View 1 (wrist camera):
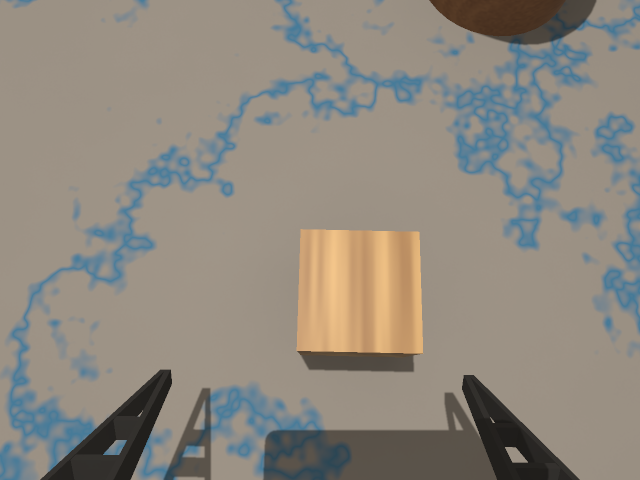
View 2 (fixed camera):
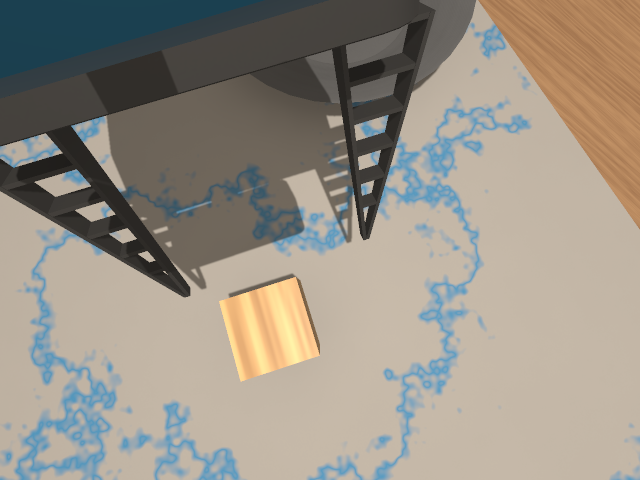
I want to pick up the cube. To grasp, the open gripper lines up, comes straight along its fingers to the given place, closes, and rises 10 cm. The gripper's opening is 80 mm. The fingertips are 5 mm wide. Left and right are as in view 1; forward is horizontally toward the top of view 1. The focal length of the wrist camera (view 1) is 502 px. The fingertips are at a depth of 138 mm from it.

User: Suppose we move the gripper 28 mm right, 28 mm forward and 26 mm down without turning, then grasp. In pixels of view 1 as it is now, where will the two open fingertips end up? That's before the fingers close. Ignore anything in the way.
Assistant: (281, 289) and (517, 294)

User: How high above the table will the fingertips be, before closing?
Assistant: 15 mm

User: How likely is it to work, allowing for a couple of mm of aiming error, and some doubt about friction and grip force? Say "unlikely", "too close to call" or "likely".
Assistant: likely

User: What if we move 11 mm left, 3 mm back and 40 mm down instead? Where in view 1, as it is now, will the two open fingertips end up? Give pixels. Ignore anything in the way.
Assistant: (172, 385) and (400, 389)

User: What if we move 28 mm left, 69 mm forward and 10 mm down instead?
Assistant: (109, 158) and (352, 162)

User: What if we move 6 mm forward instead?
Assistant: (173, 352) and (461, 358)
